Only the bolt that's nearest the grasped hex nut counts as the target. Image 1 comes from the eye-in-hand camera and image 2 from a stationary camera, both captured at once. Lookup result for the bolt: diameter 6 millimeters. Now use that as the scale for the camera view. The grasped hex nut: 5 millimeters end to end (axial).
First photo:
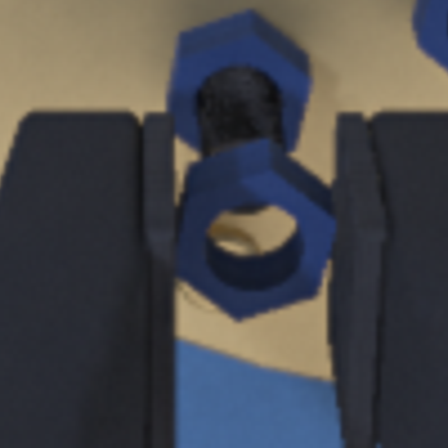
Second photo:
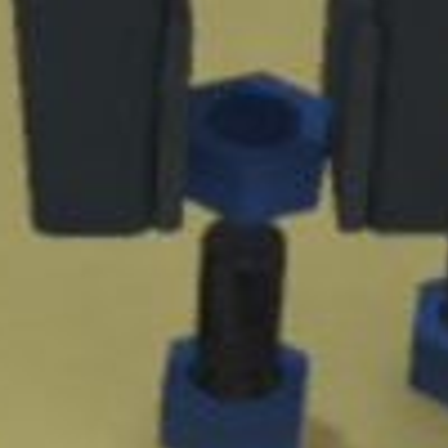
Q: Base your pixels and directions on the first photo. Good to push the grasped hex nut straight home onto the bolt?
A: Yes. It's lined up and straight, so slide it straight on.
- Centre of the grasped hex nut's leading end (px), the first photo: [250, 211]
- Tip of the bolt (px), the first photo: [245, 178]
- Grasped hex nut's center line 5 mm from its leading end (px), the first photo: [254, 247]
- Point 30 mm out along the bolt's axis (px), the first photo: [266, 418]
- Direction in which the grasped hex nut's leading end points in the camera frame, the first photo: [0.00, -0.48, 0.88]
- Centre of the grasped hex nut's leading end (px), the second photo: [250, 180]
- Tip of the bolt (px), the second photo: [244, 238]
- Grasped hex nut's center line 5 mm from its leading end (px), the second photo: [254, 120]
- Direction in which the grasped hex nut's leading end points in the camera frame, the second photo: [0.00, 0.76, 0.65]
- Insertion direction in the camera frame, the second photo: [0.00, 0.76, 0.65]
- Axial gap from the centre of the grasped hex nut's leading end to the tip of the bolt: 4.8 mm
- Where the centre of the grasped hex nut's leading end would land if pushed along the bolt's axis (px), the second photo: [246, 237]
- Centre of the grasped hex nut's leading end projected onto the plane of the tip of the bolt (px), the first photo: [247, 178]
